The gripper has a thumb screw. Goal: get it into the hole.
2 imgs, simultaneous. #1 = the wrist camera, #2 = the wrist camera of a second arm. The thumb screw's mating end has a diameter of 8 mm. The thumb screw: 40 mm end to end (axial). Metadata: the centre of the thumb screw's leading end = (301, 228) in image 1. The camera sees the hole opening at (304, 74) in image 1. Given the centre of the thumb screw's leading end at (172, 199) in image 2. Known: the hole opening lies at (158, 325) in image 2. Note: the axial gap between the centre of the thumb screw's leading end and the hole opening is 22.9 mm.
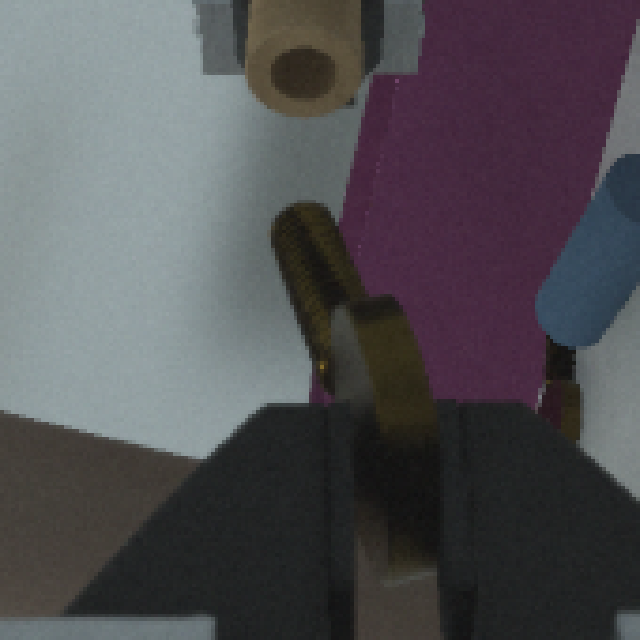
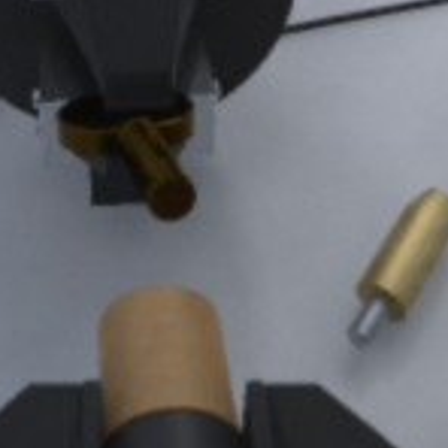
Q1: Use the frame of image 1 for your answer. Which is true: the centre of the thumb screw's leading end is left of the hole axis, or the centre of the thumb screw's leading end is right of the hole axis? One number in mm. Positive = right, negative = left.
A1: +0.2

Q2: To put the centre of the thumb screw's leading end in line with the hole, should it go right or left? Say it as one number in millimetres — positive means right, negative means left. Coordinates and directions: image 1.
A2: -0.2

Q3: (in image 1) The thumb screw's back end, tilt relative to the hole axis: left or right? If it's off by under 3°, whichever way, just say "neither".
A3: Right

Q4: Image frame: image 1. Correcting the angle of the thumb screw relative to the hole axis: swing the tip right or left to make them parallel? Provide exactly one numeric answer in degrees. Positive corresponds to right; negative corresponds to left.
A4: +15

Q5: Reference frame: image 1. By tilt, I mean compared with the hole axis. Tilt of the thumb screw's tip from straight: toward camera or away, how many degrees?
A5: Away, 11°

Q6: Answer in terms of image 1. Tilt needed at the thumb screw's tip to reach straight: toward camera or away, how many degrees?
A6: Toward, 11°

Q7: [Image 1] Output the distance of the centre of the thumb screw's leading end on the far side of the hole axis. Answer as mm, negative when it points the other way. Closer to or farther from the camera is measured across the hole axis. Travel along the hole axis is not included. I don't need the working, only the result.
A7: +4.2

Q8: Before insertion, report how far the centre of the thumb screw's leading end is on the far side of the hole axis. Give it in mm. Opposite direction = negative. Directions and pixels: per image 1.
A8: +4.2

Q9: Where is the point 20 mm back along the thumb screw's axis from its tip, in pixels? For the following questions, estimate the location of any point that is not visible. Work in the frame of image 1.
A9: (348, 348)

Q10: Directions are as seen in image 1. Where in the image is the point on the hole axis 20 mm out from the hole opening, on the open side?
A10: (300, 184)

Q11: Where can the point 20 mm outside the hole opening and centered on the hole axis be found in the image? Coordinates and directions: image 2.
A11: (146, 214)

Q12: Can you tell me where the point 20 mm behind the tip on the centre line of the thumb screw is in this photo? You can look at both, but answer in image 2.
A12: (141, 145)

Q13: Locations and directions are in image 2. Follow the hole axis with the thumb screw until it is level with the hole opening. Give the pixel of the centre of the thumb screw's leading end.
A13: (190, 324)

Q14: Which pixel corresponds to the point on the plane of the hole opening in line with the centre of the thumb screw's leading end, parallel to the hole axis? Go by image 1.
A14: (305, 98)
